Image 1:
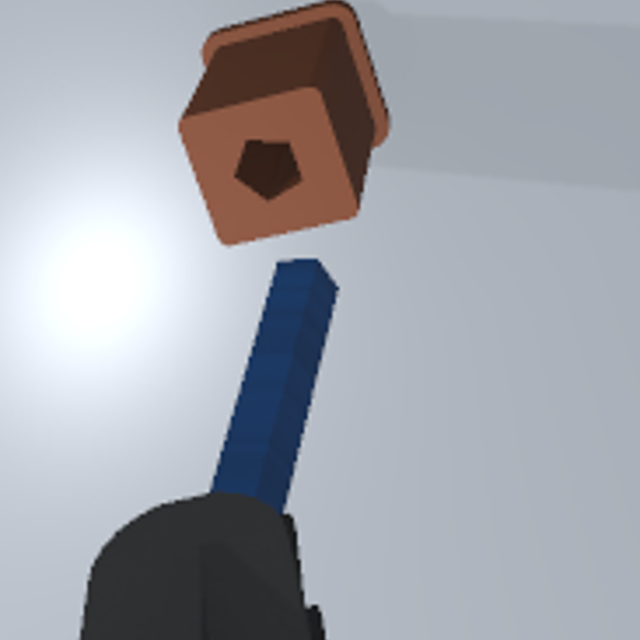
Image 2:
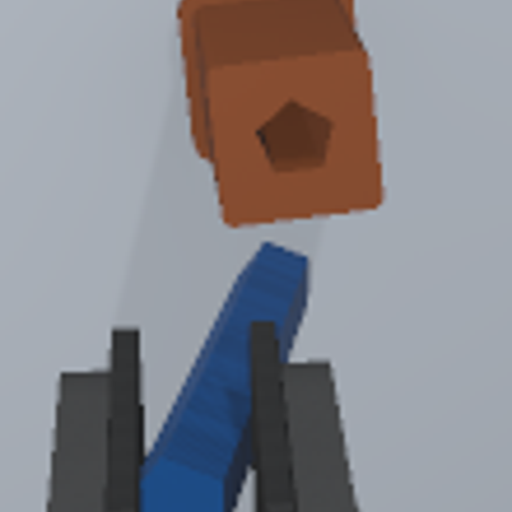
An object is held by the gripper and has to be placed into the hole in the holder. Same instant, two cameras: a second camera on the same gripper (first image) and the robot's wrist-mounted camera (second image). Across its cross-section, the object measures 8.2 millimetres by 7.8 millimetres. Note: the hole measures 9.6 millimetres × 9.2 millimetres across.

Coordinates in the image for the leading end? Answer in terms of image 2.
[276, 278]
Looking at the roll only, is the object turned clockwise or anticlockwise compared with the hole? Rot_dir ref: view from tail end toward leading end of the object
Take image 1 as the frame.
Anticlockwise
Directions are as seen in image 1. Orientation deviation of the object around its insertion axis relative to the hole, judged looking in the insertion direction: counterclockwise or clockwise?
counterclockwise
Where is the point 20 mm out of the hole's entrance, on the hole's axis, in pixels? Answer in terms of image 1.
[244, 235]
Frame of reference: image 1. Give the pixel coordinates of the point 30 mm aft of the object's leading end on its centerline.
[252, 470]
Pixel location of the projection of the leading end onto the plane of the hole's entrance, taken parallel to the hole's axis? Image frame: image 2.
[256, 196]
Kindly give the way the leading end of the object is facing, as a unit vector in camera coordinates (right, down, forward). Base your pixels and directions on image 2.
[0.18, -0.04, 0.98]
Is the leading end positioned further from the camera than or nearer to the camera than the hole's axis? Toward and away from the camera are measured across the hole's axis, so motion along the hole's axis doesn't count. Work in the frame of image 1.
Further
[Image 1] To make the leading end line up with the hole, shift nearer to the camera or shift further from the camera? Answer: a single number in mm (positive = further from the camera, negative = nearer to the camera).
-1.1
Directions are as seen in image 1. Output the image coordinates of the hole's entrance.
[268, 168]
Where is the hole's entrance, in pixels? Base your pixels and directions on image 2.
[295, 139]
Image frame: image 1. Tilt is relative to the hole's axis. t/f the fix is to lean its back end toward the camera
true
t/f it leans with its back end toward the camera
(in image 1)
false
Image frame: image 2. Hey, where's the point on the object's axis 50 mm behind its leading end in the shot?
[200, 457]
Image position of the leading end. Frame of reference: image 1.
[304, 280]
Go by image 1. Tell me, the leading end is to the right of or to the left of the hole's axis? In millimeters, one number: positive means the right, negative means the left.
8.6
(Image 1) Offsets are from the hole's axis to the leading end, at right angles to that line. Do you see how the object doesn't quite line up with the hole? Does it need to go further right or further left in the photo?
It needs to go further left.
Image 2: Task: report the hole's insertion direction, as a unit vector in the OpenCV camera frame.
[-0.05, -0.16, 0.99]
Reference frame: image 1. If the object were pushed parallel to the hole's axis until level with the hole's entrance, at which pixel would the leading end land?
[326, 193]
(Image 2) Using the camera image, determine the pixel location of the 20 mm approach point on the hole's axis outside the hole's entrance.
[315, 198]
